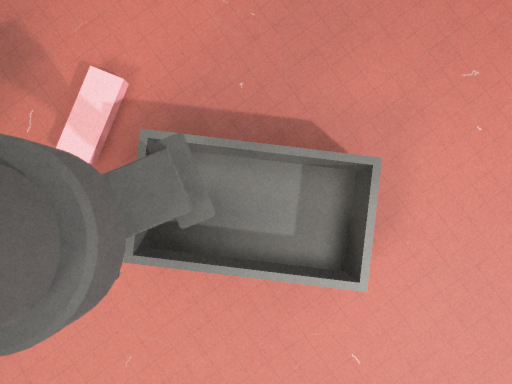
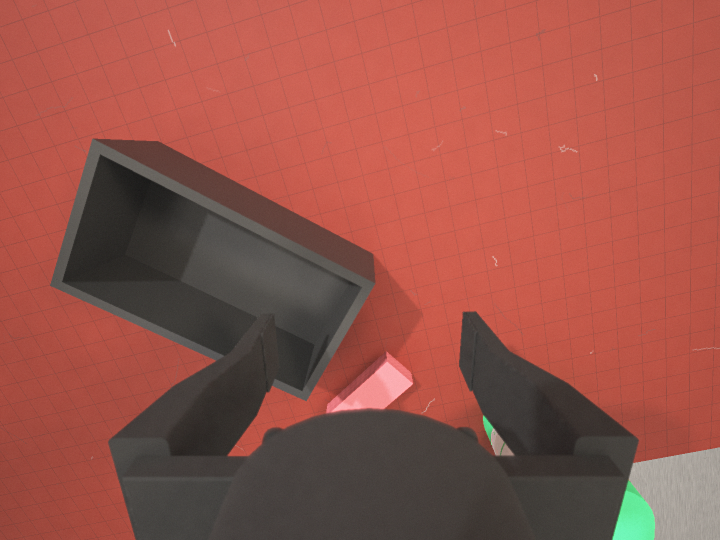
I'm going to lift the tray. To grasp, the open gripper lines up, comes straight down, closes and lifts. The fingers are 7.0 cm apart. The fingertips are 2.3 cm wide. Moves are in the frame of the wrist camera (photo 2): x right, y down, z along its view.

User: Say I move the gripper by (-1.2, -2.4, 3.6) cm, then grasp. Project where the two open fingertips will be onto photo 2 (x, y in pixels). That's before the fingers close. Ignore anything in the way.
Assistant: (268, 276) and (414, 274)

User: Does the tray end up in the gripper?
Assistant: Yes
